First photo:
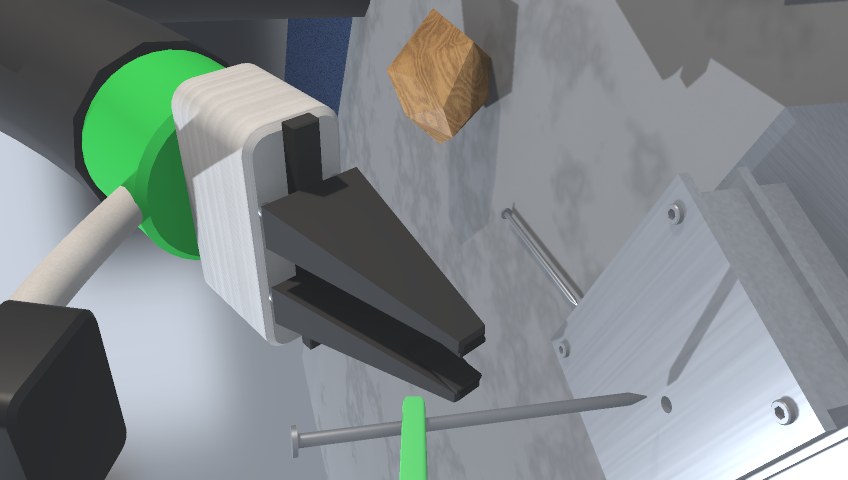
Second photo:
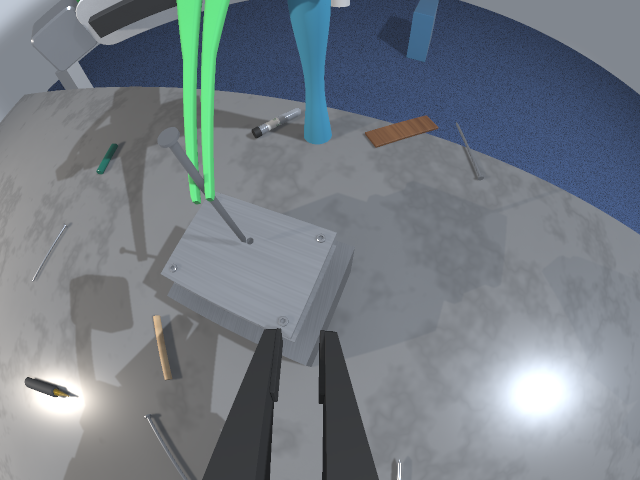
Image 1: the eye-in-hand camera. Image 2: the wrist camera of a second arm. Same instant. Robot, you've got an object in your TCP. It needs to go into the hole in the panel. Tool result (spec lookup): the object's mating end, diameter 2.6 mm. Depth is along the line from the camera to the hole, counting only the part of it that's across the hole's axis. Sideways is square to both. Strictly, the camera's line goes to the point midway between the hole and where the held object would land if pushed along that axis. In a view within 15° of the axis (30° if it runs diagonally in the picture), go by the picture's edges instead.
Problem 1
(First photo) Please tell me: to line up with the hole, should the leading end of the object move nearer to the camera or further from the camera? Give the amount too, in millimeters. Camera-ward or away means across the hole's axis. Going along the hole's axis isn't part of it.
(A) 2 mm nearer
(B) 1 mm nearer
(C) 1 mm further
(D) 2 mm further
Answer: B
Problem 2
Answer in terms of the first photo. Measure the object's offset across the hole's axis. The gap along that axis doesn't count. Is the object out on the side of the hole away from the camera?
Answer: Yes
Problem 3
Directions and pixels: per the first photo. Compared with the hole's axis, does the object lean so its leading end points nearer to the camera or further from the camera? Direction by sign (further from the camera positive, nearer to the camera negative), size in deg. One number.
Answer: -3.2
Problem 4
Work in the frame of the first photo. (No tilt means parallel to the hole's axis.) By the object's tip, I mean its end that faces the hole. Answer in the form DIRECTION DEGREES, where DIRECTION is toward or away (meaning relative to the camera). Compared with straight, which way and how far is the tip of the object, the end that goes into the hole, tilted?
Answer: toward 3.2
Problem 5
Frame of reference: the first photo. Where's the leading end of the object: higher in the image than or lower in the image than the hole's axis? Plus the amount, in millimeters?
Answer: 2 mm higher
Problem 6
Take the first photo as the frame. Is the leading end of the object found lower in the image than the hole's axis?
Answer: No
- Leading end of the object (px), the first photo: (646, 396)
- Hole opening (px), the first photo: (666, 404)
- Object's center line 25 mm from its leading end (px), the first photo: (534, 410)
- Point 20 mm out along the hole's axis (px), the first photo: (582, 423)
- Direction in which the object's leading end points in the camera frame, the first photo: [0.97, -0.06, 0.24]
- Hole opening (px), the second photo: (250, 241)
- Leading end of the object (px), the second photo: (245, 242)
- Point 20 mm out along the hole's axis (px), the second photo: (237, 219)
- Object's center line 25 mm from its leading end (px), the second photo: (227, 219)
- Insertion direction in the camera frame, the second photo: [0.04, 0.44, 0.90]
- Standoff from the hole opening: 4 mm
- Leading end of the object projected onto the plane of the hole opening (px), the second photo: (247, 245)
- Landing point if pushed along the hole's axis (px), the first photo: (660, 393)
